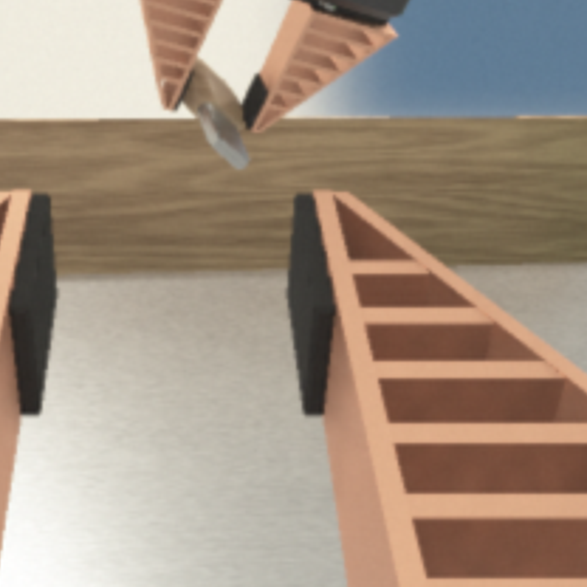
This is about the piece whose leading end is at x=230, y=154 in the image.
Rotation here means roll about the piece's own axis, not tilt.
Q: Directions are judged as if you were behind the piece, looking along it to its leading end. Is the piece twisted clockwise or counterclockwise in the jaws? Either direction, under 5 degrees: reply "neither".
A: Counterclockwise
